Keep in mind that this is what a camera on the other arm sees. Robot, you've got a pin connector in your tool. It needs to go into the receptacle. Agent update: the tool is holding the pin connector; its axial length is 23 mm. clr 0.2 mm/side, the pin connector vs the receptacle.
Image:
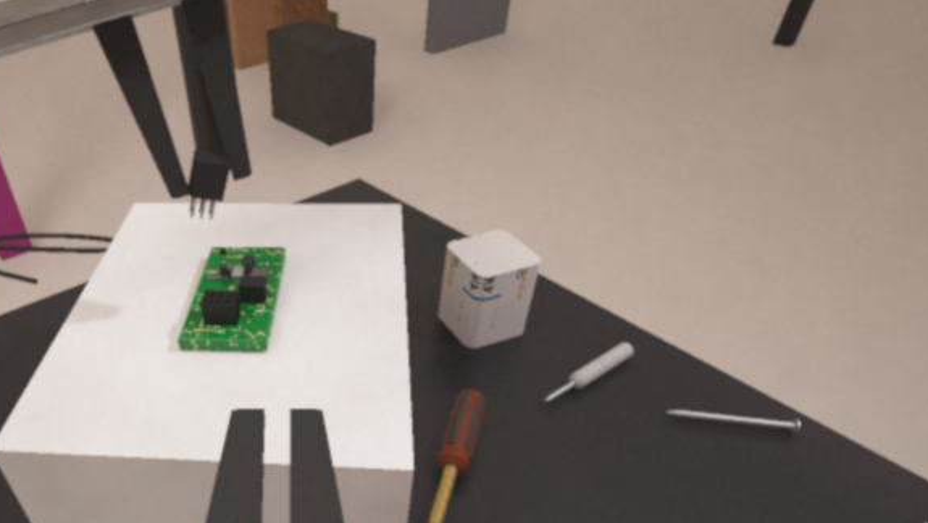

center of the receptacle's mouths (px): [219, 297]
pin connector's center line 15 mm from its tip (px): [208, 178]
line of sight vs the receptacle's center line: 55.3°
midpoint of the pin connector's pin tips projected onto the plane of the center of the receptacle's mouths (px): [211, 282]

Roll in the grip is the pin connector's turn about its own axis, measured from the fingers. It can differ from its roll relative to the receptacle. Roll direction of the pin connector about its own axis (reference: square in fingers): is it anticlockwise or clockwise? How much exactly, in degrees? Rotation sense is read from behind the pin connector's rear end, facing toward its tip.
Can't tell exactly from this view: somewhere between 8.0° clockwise and 23.0° anticlockwise. I'd look again from closer, or from another side.

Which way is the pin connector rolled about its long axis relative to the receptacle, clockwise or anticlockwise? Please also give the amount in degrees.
Can't tell exactly from this view: somewhere between 7.0° anticlockwise and 37.0° anticlockwise. I'd look again from closer, or from another side.

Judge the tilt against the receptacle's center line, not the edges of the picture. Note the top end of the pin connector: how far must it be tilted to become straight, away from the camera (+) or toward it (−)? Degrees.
6.1°

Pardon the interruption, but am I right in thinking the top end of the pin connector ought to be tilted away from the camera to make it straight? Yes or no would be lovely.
Yes

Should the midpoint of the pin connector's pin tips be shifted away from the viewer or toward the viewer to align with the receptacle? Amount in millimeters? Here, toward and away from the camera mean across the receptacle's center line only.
11.4 mm toward

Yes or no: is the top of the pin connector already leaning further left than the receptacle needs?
no

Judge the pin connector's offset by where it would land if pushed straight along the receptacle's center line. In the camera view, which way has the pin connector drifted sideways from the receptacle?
To the left

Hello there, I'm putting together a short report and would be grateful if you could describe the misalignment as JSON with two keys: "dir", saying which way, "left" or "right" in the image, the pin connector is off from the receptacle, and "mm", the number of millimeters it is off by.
{"dir": "left", "mm": 2.0}
